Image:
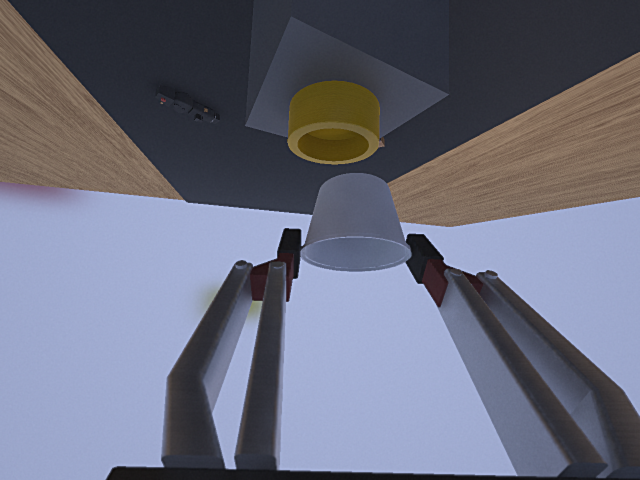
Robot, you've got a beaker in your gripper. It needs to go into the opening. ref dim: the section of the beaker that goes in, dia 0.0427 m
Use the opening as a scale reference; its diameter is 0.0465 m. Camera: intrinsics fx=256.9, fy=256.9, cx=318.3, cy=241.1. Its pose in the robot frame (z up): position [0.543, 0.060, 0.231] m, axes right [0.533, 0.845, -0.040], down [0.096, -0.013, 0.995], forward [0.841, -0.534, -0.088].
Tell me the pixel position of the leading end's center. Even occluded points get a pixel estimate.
(353, 194)
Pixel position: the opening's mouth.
(332, 147)
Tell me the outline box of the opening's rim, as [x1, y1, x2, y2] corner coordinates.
[297, 128, 368, 161]
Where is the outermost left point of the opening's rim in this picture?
(297, 146)
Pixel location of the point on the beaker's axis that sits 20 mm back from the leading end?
(353, 223)
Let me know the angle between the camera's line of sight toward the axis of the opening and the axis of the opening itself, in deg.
64.7
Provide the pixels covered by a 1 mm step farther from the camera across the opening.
0.7
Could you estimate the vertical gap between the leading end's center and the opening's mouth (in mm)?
33
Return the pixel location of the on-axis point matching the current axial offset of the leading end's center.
(331, 196)
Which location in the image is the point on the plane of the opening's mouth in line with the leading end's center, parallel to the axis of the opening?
(355, 142)
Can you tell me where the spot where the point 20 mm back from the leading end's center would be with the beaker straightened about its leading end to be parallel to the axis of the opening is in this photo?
(352, 226)
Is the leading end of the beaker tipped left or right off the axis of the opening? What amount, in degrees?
1.0° left
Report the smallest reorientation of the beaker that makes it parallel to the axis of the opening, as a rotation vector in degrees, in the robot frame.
[9, 14, 0]
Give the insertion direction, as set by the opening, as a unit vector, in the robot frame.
[0.00, 0.00, -1.00]
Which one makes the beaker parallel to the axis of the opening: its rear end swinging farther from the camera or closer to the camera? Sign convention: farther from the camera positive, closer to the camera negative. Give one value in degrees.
16.5
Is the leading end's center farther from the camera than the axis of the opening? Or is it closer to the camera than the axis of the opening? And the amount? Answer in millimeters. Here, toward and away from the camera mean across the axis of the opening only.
6 mm closer
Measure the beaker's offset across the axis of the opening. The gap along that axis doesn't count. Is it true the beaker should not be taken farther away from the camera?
No
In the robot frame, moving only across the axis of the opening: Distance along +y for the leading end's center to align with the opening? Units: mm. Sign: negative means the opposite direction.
-15
